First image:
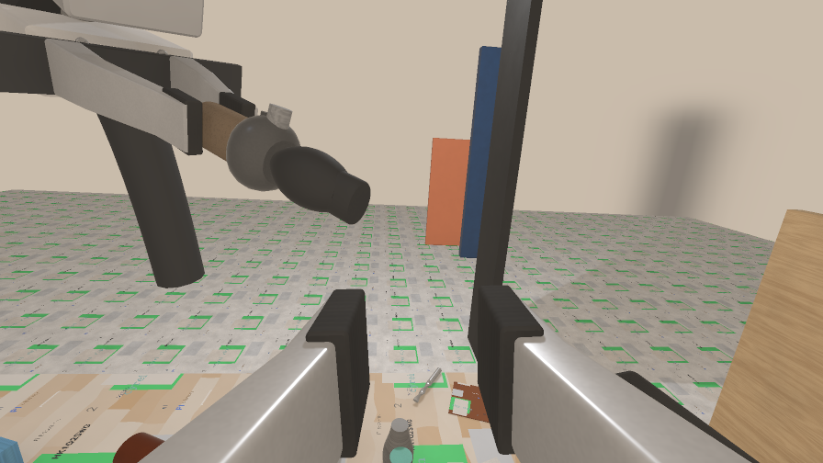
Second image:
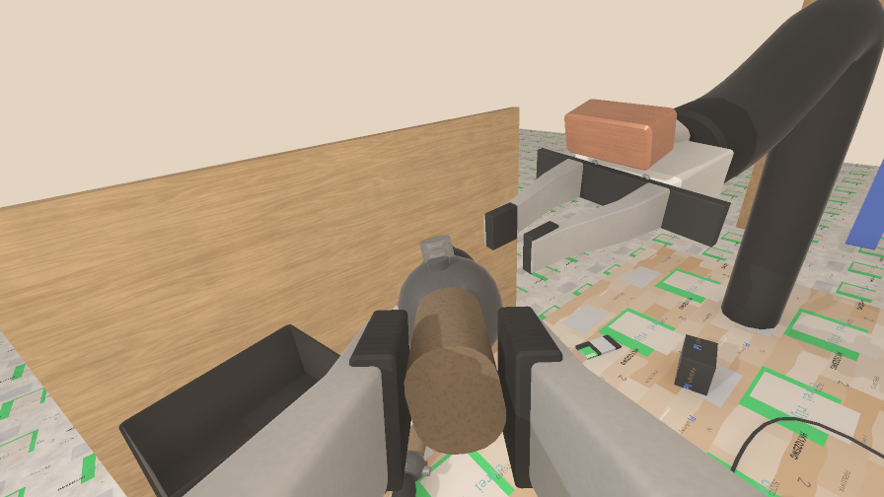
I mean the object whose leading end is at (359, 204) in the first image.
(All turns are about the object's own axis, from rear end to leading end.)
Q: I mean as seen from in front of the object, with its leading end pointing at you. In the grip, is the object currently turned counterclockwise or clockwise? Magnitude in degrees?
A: Clockwise, 11°
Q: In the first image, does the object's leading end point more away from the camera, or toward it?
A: Toward
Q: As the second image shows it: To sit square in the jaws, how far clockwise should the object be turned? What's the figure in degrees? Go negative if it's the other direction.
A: 11
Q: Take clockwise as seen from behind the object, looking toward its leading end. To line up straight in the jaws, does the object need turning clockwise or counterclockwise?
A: Clockwise
